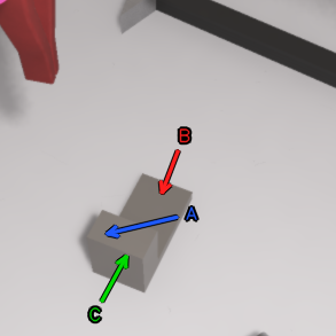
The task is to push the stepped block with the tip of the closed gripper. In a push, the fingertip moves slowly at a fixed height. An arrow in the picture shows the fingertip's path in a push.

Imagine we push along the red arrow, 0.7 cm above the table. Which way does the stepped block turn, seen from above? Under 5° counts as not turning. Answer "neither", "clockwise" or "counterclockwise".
neither
